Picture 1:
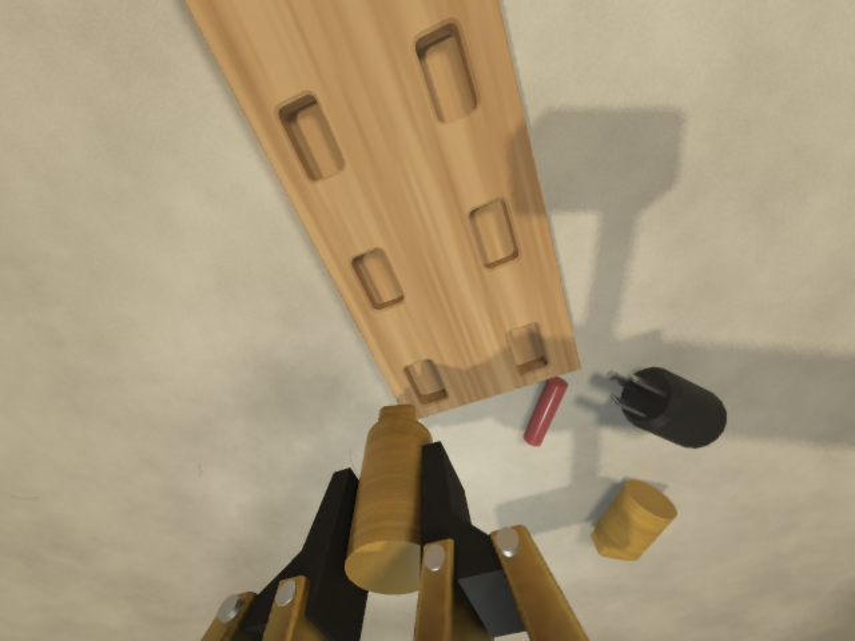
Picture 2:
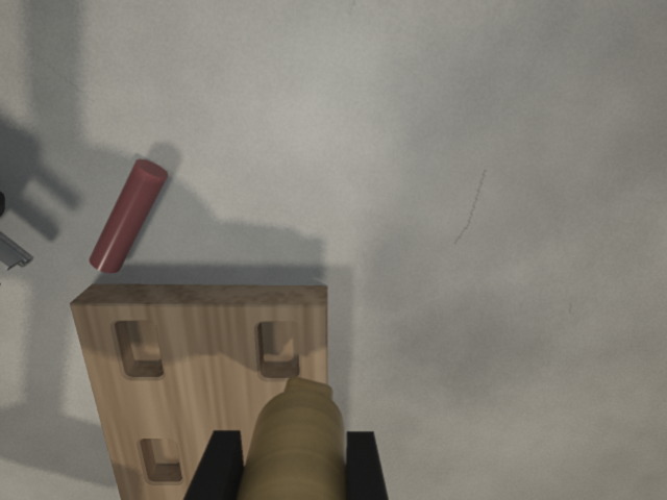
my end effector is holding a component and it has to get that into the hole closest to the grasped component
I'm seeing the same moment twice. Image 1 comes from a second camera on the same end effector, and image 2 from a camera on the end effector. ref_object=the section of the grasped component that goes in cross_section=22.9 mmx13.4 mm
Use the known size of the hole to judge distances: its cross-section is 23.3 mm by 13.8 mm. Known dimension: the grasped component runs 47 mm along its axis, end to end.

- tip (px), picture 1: (400, 425)
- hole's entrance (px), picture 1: (426, 384)
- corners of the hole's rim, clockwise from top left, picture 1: (402, 368), (431, 358), (448, 398), (421, 407)
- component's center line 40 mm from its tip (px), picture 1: (394, 538)
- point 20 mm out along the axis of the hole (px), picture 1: (425, 413)
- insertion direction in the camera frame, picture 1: [0.00, -0.40, 0.92]
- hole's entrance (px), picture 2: (278, 352)
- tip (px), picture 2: (301, 411)
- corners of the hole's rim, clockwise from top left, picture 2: (256, 323), (297, 323), (299, 379), (260, 379)
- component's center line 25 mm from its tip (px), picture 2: (294, 481)
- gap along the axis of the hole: 25.3 mm
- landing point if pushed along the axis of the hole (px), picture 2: (306, 357)
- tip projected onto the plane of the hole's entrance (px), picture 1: (405, 386)

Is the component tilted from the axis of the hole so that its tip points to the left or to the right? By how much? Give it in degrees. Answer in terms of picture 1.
left, 2.2°

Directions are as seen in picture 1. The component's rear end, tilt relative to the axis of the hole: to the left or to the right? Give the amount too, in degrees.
right, 2.2°

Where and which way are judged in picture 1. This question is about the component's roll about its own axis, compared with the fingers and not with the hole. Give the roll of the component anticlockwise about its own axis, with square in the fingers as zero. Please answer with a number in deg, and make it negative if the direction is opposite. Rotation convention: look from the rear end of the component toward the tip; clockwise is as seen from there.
-15.9

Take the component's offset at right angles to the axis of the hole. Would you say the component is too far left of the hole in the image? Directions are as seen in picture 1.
Yes

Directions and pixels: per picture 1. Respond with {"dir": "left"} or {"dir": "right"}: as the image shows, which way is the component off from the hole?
{"dir": "left"}

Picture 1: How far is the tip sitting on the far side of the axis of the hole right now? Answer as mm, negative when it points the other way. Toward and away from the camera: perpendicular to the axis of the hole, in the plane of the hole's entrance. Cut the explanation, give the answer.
2.2

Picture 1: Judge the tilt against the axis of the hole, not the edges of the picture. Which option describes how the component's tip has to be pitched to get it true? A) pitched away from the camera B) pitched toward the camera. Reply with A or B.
A

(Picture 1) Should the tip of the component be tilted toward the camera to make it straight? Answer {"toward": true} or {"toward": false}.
{"toward": false}

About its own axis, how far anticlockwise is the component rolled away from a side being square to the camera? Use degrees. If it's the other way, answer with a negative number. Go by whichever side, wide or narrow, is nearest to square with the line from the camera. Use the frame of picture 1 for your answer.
9.9

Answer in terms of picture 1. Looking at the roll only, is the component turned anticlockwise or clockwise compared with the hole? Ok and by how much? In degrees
clockwise, 15.9°

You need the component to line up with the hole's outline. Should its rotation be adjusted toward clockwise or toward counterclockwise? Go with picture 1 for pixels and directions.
It should be adjusted toward counterclockwise.

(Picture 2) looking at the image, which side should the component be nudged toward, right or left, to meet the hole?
left

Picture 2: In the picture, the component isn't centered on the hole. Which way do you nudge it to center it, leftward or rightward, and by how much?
Leftward, 9.8 mm

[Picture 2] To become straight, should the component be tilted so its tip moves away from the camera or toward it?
It should be tilted so its tip moves toward the camera.
